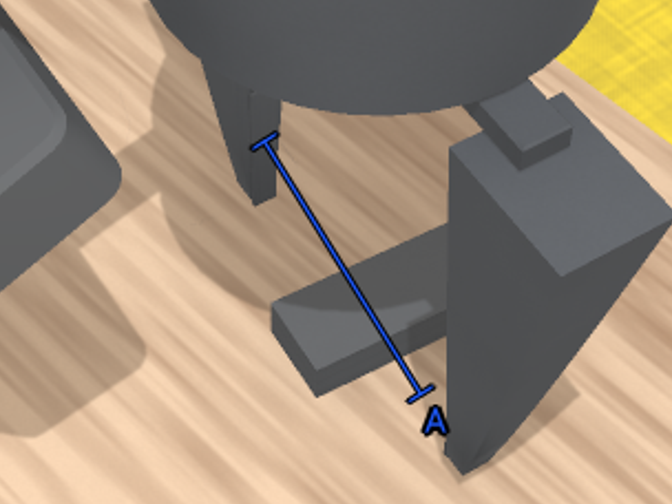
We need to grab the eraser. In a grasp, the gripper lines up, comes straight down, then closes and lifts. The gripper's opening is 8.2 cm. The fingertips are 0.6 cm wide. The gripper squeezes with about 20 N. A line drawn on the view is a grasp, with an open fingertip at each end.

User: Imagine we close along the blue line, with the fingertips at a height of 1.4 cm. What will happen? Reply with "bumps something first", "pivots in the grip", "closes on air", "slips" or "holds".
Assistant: closes on air
